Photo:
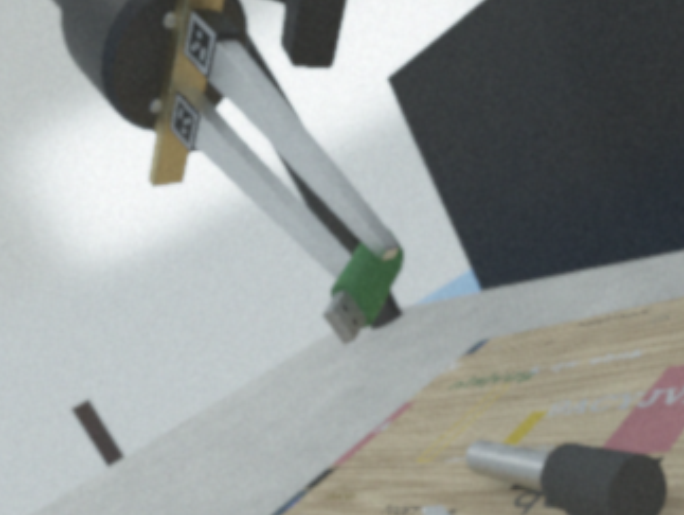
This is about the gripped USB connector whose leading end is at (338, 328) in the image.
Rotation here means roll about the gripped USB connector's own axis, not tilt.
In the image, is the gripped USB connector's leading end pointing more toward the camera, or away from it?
toward
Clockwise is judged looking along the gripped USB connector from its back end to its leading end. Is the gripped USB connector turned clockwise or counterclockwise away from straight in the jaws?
counterclockwise
